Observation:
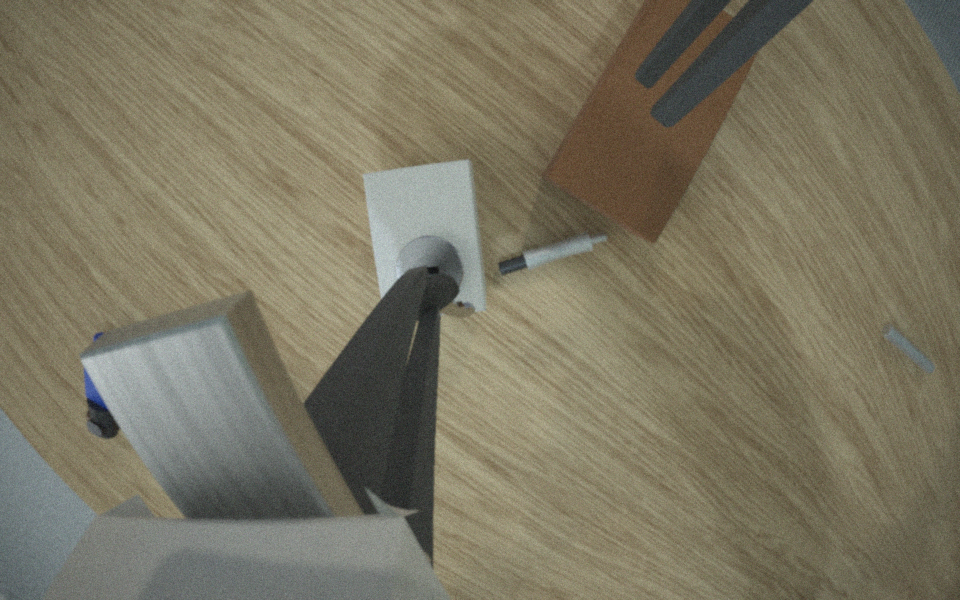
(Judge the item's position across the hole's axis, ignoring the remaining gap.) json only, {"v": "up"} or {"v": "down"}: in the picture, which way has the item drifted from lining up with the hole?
{"v": "down"}
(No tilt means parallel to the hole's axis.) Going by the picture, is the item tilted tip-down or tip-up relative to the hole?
tip-down
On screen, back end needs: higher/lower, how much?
Lower, 22°
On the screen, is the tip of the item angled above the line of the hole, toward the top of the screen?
No
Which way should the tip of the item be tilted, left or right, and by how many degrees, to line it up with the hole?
Left, 23 degrees
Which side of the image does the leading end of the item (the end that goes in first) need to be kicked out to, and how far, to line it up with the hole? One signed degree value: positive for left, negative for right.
23°
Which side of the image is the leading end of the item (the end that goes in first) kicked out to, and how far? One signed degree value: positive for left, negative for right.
-23°
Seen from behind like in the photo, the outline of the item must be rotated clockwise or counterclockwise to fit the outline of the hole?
clockwise
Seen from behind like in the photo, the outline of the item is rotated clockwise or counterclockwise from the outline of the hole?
counterclockwise
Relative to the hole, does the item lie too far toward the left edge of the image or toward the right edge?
It lies too far toward the right edge.
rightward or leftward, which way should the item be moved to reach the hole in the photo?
leftward
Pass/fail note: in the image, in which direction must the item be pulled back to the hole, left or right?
Left
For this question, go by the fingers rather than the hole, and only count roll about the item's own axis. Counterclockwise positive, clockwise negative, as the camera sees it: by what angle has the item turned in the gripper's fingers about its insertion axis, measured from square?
32°
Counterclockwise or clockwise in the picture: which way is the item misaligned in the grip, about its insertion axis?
counterclockwise
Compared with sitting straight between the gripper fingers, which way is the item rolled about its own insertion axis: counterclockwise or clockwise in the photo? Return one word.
counterclockwise
